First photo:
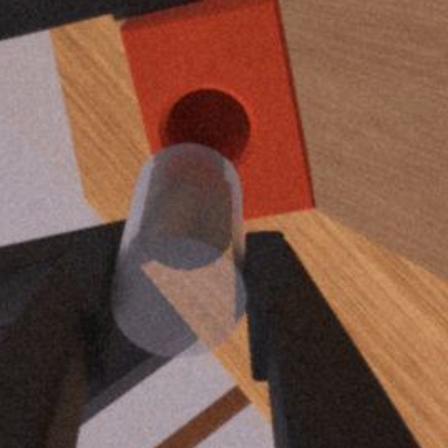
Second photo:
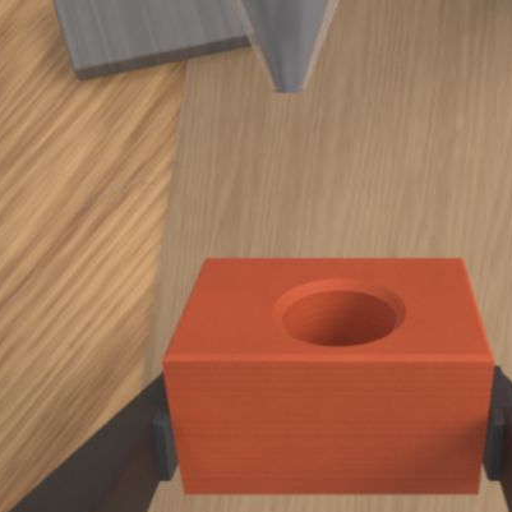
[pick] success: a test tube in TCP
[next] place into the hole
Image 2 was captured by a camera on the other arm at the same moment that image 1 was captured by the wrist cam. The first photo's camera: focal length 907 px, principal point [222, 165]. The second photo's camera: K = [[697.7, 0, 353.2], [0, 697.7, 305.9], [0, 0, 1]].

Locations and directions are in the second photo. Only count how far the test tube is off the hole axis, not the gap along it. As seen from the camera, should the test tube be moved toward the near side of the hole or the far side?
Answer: near

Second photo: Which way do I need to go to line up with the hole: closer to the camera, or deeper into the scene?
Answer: Closer to the camera.

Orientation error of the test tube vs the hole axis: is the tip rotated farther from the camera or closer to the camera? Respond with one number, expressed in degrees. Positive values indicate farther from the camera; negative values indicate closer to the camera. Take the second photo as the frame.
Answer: -2.0

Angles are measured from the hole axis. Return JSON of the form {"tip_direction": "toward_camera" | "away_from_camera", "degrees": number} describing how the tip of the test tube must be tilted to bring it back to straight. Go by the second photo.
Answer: {"tip_direction": "away_from_camera", "degrees": 2.0}
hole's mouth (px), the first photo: [207, 131]
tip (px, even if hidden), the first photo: [191, 159]
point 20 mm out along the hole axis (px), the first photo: [203, 155]
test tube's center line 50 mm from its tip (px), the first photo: [182, 252]
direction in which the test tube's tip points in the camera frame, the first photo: [0.00, -0.36, 0.93]
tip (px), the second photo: [288, 90]
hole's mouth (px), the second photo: [339, 309]
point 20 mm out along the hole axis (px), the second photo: [338, 224]
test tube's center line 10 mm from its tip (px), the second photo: [286, 32]
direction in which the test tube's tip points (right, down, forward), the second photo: [-0.01, 0.88, 0.47]
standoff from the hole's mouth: 46.6 mm
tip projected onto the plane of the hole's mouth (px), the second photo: [298, 308]
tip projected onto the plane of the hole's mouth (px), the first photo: [203, 102]
